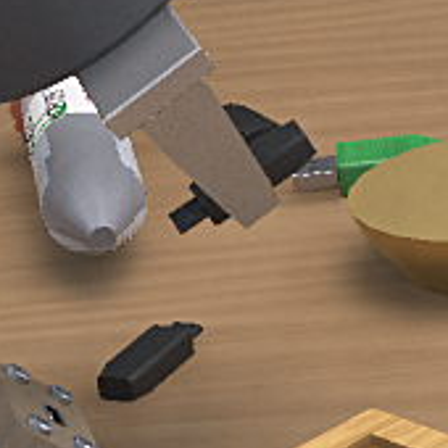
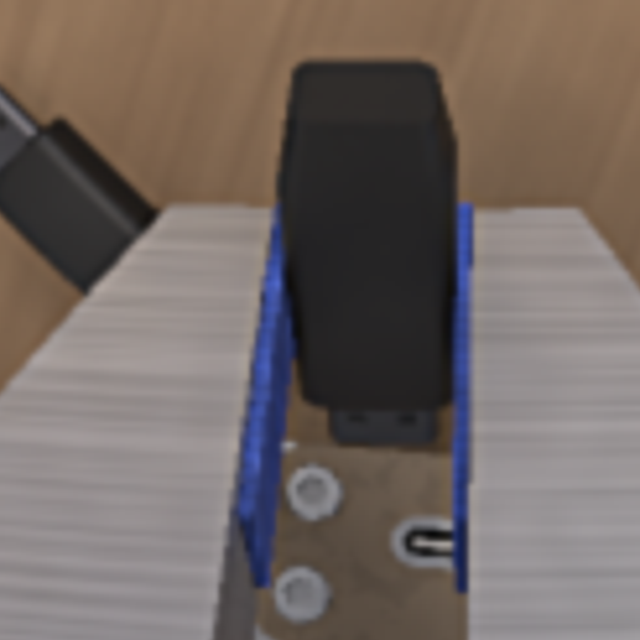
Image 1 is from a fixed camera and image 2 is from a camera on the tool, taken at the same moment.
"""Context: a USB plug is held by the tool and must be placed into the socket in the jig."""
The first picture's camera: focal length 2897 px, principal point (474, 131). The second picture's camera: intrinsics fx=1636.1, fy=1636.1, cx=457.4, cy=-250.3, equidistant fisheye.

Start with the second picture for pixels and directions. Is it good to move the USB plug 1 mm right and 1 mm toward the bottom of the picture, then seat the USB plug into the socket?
Not yet. Tilt the USB plug's tail end 3 degrees left and 25 degrees toward the bottom of the picture, pivoting on its tip. Roll it 5 degrees clockwise, as seen from its tail end. Then make that move, and guide it straight in.

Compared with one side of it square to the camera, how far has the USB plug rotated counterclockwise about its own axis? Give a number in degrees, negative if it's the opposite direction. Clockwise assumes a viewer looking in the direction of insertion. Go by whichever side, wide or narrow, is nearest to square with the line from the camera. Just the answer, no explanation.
-6

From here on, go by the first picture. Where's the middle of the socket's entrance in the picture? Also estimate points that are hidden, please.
(53, 414)

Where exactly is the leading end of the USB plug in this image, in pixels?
(174, 224)

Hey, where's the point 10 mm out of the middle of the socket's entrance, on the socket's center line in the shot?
(78, 376)

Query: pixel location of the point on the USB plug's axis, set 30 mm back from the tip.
(290, 146)

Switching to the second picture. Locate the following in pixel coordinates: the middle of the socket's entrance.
(446, 543)

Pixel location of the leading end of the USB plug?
(384, 432)

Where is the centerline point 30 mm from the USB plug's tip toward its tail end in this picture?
(365, 138)

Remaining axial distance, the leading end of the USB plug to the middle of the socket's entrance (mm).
49 mm

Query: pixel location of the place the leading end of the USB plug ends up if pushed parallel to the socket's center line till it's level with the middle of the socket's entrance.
(435, 538)

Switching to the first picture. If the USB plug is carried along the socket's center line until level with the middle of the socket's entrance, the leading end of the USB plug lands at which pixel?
(54, 413)
